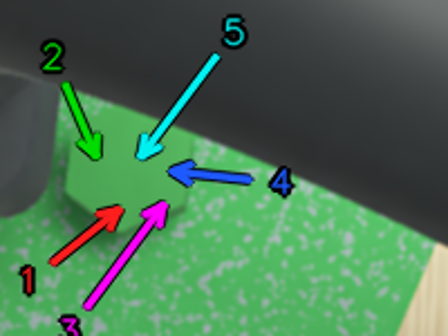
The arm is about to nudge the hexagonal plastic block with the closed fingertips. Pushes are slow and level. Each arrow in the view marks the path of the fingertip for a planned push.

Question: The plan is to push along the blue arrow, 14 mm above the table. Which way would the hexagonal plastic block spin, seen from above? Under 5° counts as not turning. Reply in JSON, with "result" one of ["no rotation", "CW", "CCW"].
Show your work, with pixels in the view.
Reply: The push goes from (248, 179) to (172, 171).
In the view, it goes mostly left.
The center of mass is at (131, 168).
The push's line passes through the center of mass.
Pushing left, through the center of mass, slides it with almost no turn.
Answer: {"result": "no rotation"}
